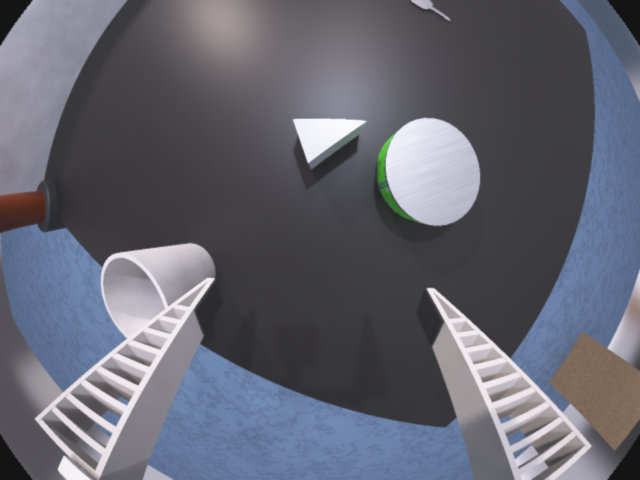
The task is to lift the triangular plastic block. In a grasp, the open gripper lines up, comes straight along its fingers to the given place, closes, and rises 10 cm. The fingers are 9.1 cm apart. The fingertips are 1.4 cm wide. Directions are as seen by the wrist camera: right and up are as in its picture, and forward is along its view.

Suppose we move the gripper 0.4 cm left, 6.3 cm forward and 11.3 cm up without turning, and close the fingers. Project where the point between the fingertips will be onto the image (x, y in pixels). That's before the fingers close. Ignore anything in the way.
(314, 123)

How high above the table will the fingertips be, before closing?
2.8 cm

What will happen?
It's held firmly, and lifts cleanly.

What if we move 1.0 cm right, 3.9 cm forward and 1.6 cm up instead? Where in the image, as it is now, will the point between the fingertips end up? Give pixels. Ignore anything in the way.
(337, 256)

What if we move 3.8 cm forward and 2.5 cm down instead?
(319, 323)

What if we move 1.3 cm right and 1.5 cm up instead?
(350, 266)

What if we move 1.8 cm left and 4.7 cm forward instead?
(291, 280)

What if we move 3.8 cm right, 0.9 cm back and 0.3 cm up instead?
(414, 295)

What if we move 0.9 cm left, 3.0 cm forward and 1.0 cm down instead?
(304, 302)

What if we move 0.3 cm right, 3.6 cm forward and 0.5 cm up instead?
(324, 276)

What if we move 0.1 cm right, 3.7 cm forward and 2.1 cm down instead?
(321, 317)
